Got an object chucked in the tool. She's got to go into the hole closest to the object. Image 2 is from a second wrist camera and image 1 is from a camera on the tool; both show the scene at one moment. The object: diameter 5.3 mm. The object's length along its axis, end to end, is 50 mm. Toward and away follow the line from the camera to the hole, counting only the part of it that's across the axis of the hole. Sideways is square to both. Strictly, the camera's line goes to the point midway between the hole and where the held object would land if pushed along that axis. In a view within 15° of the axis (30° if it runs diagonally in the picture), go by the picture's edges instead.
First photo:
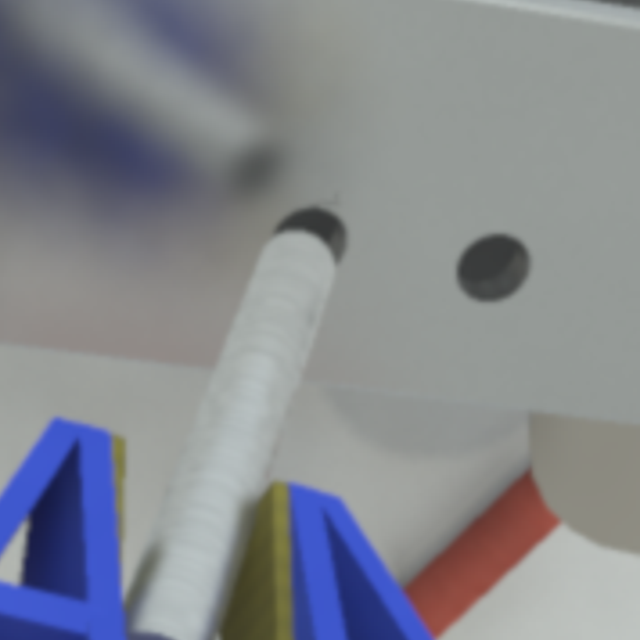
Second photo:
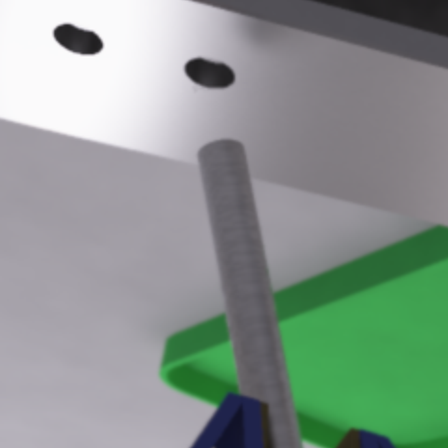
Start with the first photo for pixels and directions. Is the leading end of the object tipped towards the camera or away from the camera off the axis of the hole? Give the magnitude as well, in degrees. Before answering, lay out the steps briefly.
Leading end at (297,266)
30 mm back along its center line: (221,476)
If it were straight, that would be at (393,489)
The difference has a component of 65.1 px towards the camera
At about 14.18 px/mm, that's 65.1 / 14.18 = 4.6 mm
Its tail end leans asin(4.6 / 30) = 9° that way, so its leading end points away from the camera
Answer: Away, 9 deg

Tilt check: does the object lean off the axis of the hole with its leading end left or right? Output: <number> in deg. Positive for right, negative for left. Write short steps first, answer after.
Leading end at (297,266)
30 mm back along its center line: (221,476)
If it were straight, that would be at (393,489)
The difference has a component of 151.1 px left
At about 17.05 px/mm, that's 151.1 / 17.05 = 8.9 mm
Its tail end leans asin(8.9 / 30) = 17° that way, so its leading end points right
Answer: +17

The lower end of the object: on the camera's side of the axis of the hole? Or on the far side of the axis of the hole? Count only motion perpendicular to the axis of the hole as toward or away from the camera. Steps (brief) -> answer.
The first photo: leading end at (297,266), hole at (309,242)
The second photo: leading end at (220,152), hole at (209,73)
Let g be the gap along the axis, d the offset away from the first photo's camera, and s the offset to the right in the first photo
s ≈ -1.5 mm
In the first photo it looks 1.1 mm out along the axis: 0.47 g + 0.88 d + 0.01 s = 1.1
In the second photo it looks 8.0 mm out along the axis: 0.83 g - 0.46 d + 0.32 s = 8.0
Solving: g = 8.4 mm, d = -3.2 mm
Answer: Camera's side

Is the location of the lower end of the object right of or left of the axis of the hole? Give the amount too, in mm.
Left, 1.5 mm
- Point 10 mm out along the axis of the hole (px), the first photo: (336,303)
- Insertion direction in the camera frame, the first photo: [-0.14, -0.50, 0.86]
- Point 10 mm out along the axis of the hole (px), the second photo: (193,150)
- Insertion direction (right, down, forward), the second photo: [0.15, -0.93, 0.34]
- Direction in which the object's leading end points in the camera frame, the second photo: [-0.18, -0.93, 0.32]
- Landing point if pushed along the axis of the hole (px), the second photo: (233,88)
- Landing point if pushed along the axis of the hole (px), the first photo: (275,216)

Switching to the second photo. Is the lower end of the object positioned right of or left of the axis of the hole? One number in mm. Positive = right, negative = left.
+3.0

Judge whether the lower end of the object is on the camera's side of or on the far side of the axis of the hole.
Far side

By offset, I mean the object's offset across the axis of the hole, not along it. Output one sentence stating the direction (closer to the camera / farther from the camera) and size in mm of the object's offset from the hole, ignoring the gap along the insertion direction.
The object is 1.8 mm farther from the camera.
